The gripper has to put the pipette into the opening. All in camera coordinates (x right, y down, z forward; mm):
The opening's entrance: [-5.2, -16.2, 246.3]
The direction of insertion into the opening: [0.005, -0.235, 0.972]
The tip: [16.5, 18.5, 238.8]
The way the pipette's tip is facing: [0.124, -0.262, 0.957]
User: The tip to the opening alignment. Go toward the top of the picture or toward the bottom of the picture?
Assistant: Up
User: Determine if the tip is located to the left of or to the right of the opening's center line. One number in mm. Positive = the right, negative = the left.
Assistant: +21.8
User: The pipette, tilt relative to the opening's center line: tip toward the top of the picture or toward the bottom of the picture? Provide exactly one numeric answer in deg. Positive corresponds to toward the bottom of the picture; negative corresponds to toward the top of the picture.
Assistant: -2
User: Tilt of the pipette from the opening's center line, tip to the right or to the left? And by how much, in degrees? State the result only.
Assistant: 7° right
